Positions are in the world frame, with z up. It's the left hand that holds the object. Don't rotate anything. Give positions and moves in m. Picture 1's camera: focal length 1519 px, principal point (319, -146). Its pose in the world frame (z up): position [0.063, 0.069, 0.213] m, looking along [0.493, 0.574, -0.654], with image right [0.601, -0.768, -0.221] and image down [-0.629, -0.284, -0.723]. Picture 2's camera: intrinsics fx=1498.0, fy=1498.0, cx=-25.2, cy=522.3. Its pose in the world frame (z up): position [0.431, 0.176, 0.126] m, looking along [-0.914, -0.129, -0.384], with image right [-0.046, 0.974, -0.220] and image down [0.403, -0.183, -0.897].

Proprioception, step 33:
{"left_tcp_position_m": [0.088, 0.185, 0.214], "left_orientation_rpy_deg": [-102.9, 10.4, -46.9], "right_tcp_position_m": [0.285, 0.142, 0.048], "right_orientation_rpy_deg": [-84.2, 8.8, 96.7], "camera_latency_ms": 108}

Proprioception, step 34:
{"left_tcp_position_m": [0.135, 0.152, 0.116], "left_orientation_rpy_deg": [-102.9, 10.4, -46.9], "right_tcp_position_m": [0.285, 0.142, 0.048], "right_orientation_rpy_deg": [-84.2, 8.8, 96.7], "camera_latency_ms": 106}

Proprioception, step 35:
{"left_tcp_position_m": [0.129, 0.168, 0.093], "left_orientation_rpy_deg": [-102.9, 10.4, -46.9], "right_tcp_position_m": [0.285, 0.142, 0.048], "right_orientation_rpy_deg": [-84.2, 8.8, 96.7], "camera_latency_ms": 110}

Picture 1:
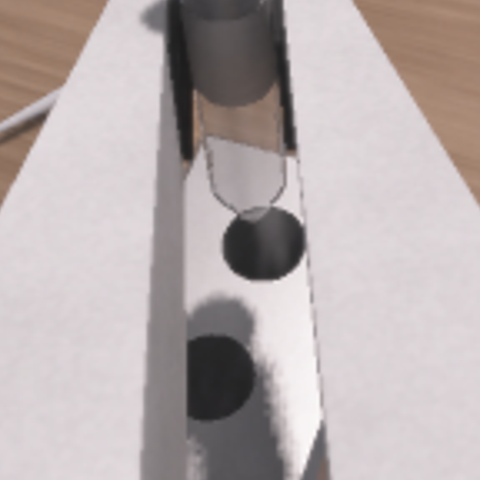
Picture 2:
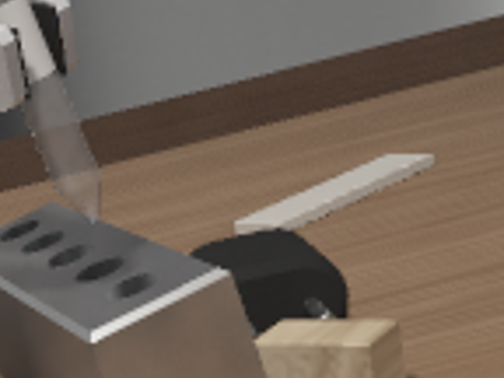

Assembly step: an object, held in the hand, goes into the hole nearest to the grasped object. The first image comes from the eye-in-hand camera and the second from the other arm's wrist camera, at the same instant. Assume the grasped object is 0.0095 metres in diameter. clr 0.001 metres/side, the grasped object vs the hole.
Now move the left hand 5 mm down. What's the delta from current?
[0.000, 0.000, -0.005]
